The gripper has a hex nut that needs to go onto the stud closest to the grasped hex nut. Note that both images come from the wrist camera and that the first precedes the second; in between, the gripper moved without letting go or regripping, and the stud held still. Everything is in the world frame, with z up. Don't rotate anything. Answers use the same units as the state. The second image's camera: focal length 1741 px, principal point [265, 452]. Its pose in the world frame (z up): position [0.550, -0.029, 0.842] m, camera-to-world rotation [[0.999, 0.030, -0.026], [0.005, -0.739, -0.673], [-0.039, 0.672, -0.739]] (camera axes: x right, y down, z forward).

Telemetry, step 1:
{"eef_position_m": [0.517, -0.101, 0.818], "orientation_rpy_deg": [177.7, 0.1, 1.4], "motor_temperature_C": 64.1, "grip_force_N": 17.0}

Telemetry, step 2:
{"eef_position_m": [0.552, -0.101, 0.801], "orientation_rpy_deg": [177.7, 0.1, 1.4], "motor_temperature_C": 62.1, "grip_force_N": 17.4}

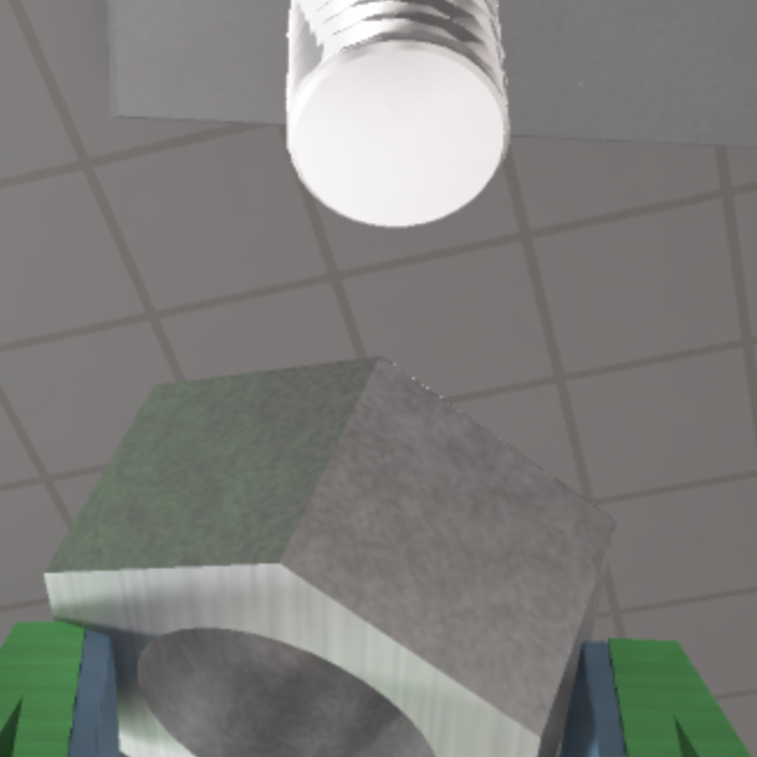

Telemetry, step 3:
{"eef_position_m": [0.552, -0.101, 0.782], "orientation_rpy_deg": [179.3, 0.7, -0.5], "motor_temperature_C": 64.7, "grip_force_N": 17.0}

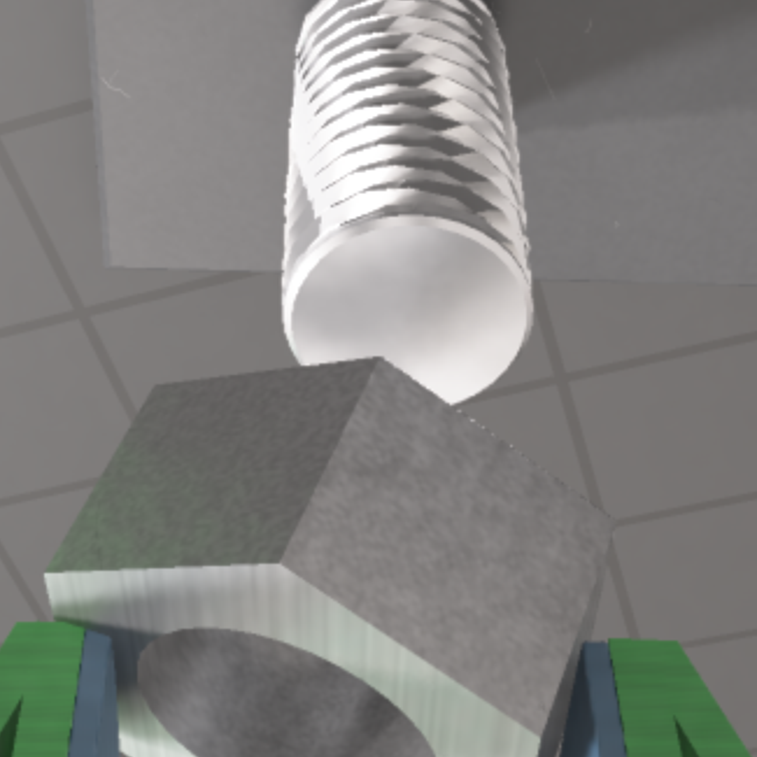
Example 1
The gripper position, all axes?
[0.552, -0.101, 0.782]
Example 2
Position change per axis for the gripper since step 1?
[0.035, 0.000, -0.036]
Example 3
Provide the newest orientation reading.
[179.3, 0.7, -0.5]
